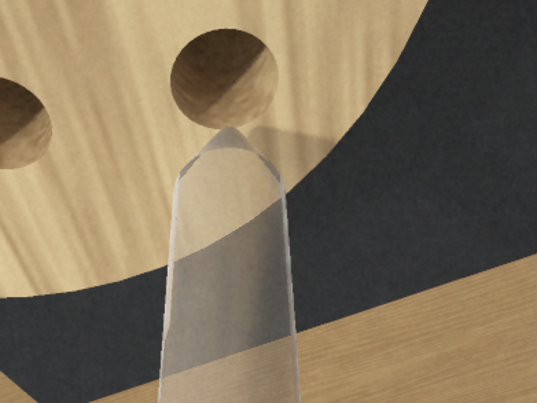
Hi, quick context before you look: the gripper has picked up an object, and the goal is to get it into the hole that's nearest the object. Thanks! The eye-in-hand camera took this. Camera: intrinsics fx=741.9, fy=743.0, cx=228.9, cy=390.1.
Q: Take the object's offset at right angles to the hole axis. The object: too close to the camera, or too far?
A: Too far

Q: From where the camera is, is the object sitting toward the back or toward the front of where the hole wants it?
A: back

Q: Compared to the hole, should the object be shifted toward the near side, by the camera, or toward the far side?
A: Toward the near side, 7.9 mm.

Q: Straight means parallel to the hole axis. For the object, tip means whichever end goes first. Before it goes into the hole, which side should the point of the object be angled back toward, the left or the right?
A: It should be angled back toward the left.

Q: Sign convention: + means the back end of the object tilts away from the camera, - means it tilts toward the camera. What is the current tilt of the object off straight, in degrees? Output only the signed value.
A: -2

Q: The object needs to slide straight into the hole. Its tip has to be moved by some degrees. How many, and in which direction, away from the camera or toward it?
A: 2 degrees, toward the camera.
